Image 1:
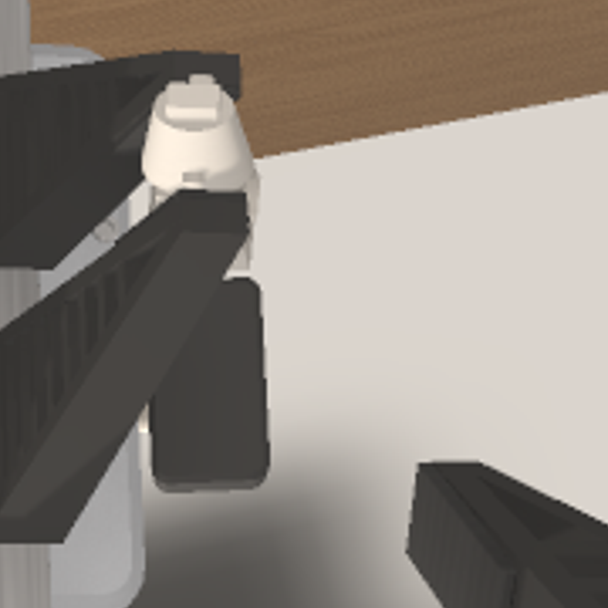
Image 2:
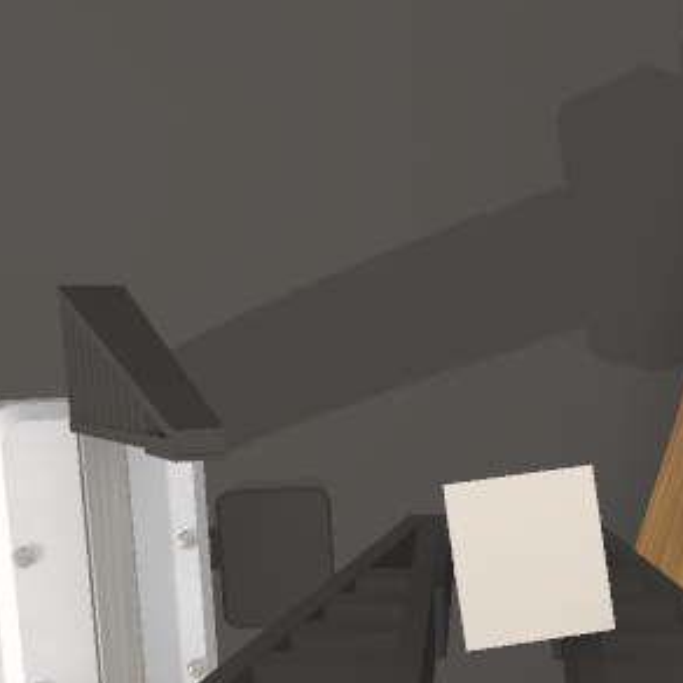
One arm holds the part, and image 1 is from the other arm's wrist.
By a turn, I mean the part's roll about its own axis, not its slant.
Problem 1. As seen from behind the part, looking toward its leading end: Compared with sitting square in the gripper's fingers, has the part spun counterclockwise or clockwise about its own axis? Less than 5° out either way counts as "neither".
Counterclockwise

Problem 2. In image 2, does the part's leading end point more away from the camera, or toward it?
Away
